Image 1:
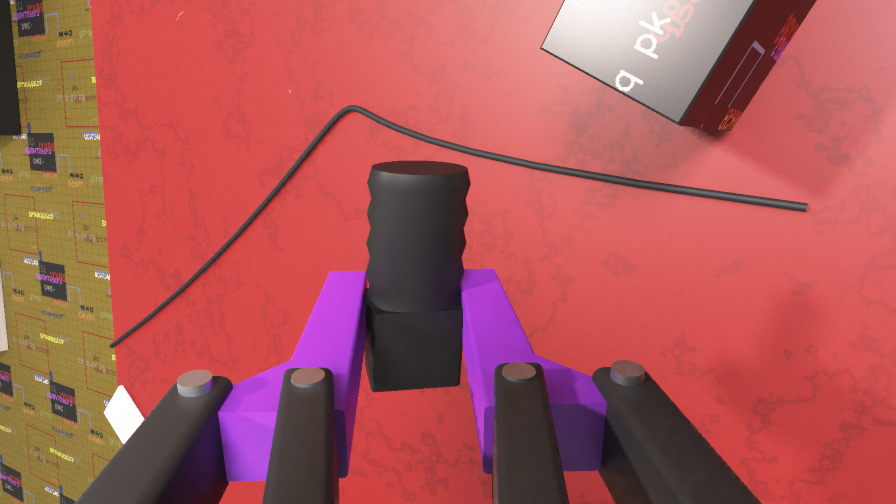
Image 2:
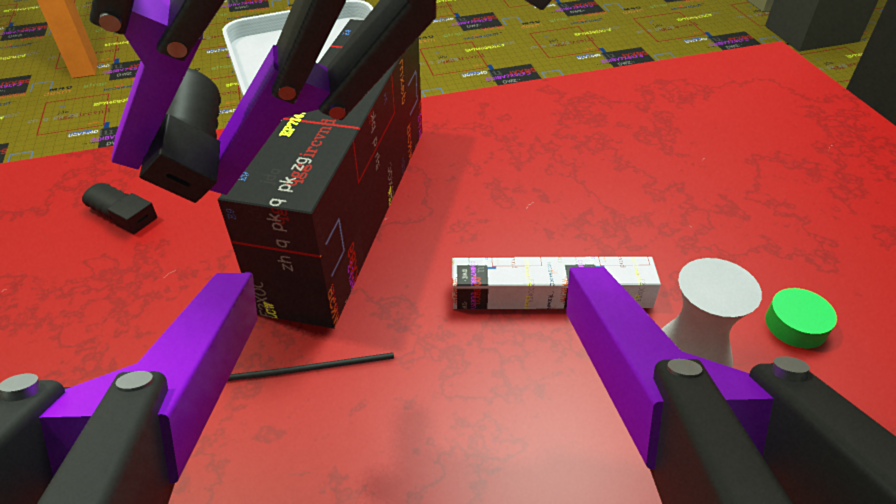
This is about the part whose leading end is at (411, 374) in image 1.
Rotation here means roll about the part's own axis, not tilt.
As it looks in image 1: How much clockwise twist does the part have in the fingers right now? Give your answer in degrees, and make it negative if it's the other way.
-10
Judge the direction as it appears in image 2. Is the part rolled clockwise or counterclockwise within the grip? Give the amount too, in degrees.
clockwise, 10°
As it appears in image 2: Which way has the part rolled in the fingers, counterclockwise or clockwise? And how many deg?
clockwise, 10°
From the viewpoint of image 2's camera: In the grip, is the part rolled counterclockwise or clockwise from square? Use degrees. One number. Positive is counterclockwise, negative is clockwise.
-10
